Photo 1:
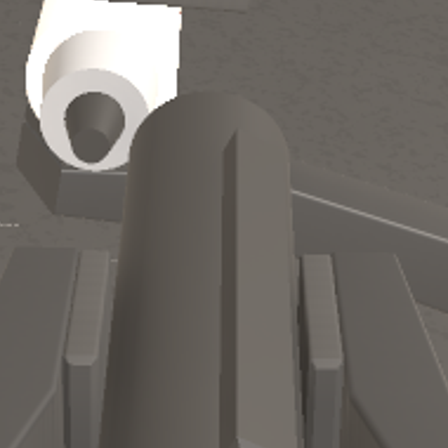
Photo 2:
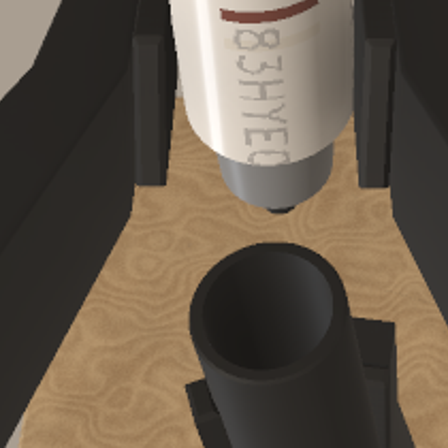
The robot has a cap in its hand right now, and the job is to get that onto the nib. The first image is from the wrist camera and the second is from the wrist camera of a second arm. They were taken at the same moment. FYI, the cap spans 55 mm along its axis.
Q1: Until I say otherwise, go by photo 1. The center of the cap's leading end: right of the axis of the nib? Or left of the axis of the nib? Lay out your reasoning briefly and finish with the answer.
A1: Leading end at (209, 161), nib at (90, 146)
Gap along the axis ≈ 1.5 mm
Pushed straight on, it lands at (209, 155)
Its miss has a component of 118.9 px right
Scale that way ≈ 11.01 px/mm
Offset = 118.9 / 11.01 = 10.8 mm
Answer: right

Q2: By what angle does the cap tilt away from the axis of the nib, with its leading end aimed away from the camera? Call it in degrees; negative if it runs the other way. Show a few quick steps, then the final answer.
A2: If it were straight, the cap would be seen about 23° from end-on
It's seen about 29° from end-on
Its back end leans 29 - 23 = 6° farther from the camera, so its leading end points closer to the camera
Answer: -6
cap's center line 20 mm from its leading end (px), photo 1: (205, 279)
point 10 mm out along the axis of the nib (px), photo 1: (83, 191)
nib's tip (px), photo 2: (280, 198)
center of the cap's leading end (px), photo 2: (267, 309)
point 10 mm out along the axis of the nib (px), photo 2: (285, 255)
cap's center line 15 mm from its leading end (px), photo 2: (290, 389)
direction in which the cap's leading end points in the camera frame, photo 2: [-0.13, -0.69, -0.71]
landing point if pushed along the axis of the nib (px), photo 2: (266, 300)

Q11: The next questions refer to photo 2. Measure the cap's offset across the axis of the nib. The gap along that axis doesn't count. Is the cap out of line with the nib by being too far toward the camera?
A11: Yes

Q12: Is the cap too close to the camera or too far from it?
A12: Too close
